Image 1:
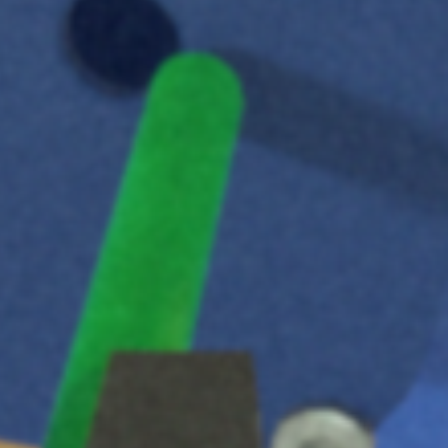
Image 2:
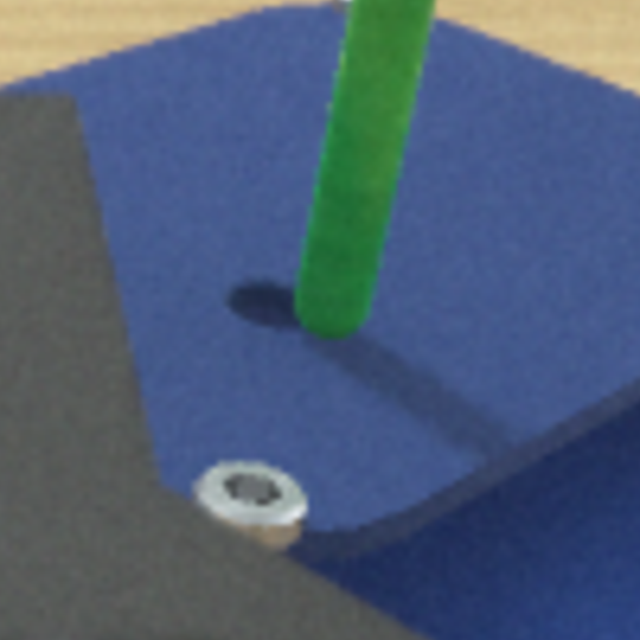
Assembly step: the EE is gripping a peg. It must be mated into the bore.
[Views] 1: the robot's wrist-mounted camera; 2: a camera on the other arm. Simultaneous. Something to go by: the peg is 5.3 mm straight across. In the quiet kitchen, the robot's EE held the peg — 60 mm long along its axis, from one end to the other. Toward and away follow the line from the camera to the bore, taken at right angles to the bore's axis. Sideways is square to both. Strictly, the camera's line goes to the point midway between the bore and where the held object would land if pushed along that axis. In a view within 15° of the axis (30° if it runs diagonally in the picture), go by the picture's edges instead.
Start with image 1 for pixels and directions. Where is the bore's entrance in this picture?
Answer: [120, 46]

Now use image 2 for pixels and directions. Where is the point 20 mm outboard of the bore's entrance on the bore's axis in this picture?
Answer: [325, 40]

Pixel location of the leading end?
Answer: [326, 332]

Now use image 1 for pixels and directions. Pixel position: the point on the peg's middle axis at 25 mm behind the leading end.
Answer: [142, 306]

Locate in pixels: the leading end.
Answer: [202, 79]

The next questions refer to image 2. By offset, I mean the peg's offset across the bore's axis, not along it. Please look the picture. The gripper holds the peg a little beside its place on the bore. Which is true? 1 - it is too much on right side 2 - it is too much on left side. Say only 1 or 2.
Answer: 1

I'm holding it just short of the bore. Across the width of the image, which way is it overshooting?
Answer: To the right.

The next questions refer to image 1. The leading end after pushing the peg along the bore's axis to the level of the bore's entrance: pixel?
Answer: [202, 78]

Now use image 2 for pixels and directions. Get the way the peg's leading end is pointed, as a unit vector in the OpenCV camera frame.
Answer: [-0.11, 0.82, 0.56]

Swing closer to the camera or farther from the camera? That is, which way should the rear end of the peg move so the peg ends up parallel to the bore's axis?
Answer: farther

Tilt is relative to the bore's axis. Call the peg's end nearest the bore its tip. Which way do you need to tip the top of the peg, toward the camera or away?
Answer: away

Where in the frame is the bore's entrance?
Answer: [276, 303]

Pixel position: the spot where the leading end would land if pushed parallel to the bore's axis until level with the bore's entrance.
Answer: [325, 334]

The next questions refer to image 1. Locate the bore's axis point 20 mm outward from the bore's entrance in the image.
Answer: [45, 188]

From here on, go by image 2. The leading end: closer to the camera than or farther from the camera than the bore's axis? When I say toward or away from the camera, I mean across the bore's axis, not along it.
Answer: closer

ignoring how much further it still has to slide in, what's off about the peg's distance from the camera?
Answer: it's too close

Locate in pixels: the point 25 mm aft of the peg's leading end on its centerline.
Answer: [392, 6]
